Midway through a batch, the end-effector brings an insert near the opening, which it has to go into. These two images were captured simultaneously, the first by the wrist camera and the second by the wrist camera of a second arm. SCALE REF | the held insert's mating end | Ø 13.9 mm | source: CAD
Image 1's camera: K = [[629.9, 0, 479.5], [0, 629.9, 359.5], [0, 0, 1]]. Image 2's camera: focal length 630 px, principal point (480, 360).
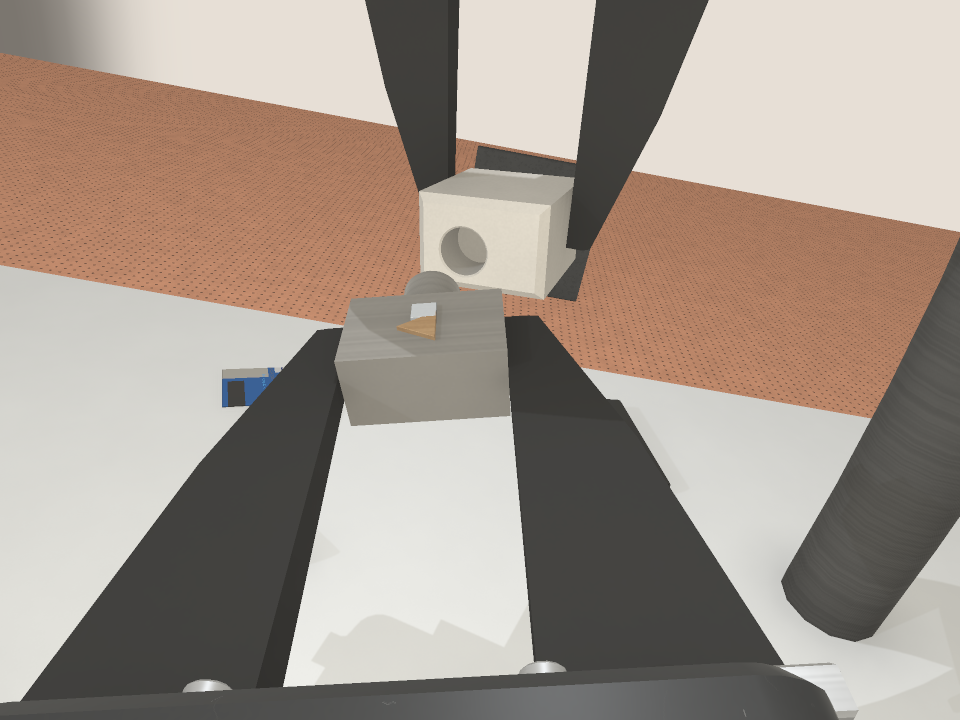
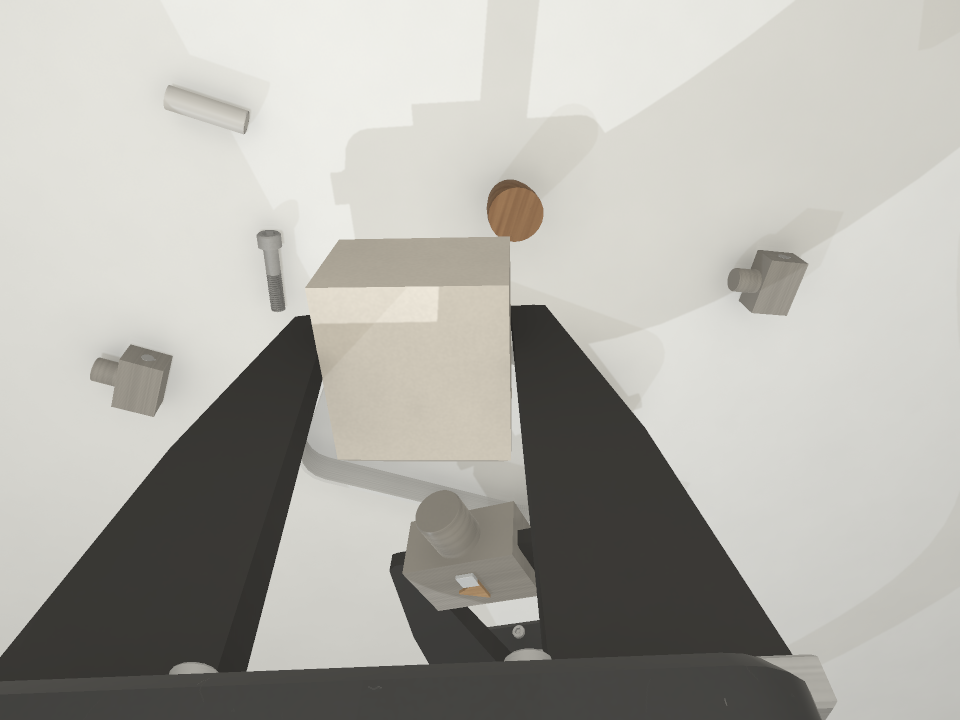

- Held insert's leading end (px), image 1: (432, 294)
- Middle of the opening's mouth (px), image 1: (462, 252)
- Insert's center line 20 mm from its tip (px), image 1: (429, 341)
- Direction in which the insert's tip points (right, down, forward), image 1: [-0.02, -0.61, 0.80]
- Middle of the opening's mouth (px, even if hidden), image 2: (412, 426)
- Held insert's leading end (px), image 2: (437, 510)
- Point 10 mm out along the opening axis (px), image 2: (416, 458)
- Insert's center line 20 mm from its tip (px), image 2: (467, 548)
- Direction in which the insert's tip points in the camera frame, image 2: [-0.40, -0.69, -0.60]
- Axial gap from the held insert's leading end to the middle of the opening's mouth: 30 mm
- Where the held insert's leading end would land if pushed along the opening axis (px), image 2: (428, 422)
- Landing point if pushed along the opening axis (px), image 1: (474, 260)
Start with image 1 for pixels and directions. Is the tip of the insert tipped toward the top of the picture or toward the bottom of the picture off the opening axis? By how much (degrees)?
11.0° up
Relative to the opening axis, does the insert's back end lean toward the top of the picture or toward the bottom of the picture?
Down
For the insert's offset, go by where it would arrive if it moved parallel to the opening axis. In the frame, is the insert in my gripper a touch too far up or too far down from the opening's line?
down
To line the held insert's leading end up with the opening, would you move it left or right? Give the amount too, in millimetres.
4 mm left
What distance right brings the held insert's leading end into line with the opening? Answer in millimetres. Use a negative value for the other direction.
-4
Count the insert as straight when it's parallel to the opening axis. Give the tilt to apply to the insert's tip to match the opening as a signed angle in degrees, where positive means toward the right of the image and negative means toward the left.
+20.9°
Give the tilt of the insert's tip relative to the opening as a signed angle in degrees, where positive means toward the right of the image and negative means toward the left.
-20.9°
